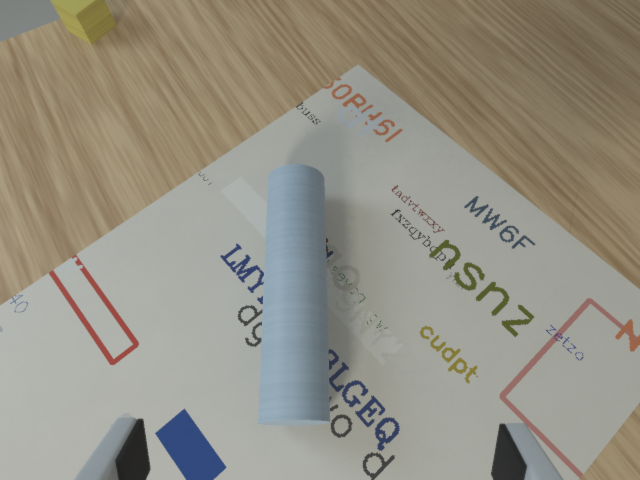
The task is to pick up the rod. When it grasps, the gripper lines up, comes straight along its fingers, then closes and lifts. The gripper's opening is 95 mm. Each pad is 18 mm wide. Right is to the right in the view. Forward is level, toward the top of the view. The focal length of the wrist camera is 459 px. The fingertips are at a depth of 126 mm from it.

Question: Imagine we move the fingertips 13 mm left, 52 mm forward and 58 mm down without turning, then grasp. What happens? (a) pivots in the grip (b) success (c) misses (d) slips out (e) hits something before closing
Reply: c

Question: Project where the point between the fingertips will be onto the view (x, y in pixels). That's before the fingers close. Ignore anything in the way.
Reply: (291, 320)

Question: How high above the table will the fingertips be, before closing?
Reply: 42 mm

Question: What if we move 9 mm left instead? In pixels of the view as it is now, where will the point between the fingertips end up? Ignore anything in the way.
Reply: (288, 446)

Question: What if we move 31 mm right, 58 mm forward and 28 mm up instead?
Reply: (433, 210)

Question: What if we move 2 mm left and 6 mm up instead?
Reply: (313, 444)
